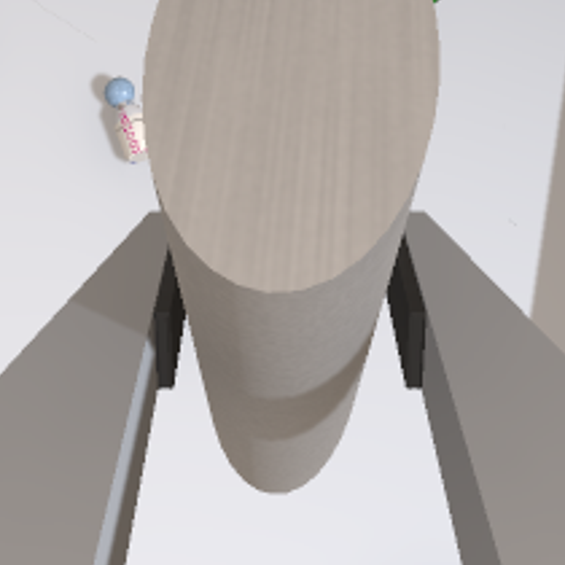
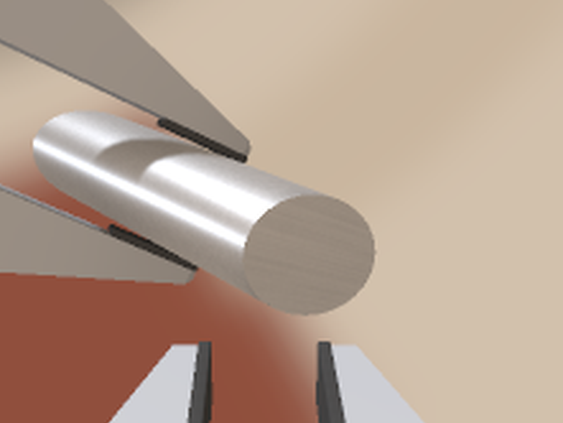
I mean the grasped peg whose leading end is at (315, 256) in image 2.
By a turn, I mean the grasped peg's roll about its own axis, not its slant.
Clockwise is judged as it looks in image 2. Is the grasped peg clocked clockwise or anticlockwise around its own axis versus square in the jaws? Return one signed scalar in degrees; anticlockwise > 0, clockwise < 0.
5
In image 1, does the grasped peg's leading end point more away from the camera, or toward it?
away
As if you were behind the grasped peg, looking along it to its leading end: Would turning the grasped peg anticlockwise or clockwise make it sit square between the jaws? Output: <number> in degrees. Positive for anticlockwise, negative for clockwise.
5
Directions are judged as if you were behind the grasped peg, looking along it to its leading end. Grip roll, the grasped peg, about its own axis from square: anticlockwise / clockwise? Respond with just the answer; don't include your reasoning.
clockwise
